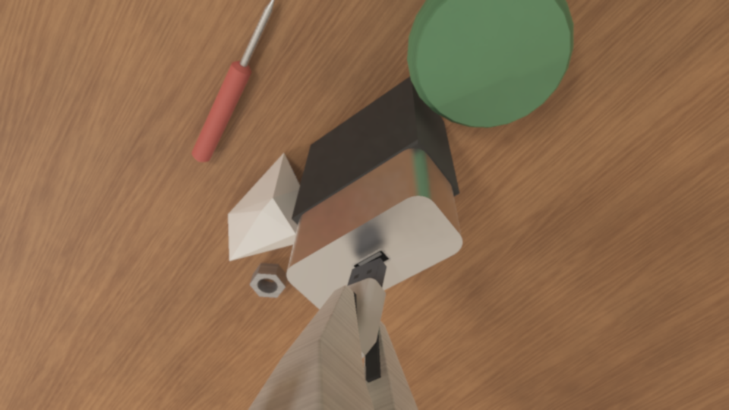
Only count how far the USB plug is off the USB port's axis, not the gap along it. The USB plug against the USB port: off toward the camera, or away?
toward the camera
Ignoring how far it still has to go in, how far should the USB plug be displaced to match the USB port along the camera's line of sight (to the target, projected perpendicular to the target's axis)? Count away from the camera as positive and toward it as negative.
+1.8 mm
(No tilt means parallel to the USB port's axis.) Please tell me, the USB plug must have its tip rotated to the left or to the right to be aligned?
To the left.
